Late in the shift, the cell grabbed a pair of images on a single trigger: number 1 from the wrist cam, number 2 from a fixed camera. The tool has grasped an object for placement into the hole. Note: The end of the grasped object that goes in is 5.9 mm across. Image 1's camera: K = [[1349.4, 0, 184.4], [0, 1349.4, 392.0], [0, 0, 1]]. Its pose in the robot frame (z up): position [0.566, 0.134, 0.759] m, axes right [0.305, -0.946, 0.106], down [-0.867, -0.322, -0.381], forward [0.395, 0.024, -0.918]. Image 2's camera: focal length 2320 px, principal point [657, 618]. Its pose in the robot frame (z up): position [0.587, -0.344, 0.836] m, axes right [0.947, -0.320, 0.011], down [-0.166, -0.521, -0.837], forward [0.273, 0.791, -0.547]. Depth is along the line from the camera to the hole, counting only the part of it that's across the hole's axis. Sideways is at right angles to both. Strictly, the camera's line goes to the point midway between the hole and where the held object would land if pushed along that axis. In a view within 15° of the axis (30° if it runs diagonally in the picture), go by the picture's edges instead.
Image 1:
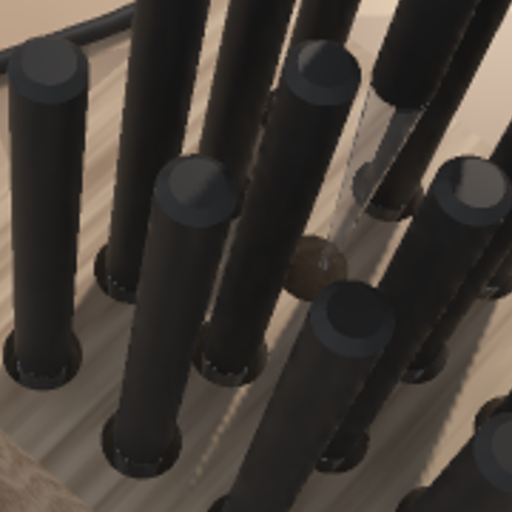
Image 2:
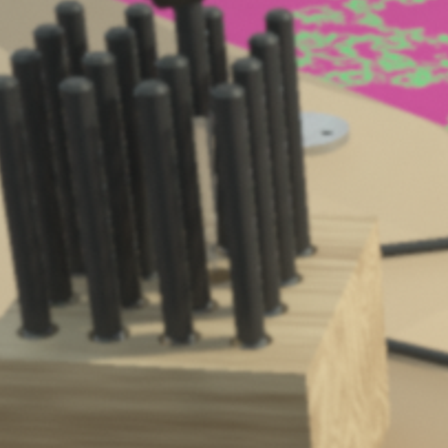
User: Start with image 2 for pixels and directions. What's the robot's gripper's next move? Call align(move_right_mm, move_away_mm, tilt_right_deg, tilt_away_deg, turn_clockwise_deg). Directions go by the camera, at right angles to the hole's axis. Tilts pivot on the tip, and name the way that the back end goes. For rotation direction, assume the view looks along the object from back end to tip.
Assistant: align(0.0, 1.3, 0, 0, 0)
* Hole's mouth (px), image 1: [311, 268]
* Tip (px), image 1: [324, 265]
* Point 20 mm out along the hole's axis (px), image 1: [347, 179]
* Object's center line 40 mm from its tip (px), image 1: [413, 58]
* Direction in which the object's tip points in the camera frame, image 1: [-0.11, 0.38, 0.92]
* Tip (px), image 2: [214, 270]
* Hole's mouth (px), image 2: [215, 275]
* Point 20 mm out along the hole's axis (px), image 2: [206, 190]
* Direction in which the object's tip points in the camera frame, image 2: [-0.01, 0.84, 0.55]
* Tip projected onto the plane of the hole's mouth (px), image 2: [215, 278]
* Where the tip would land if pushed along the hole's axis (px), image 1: [321, 272]
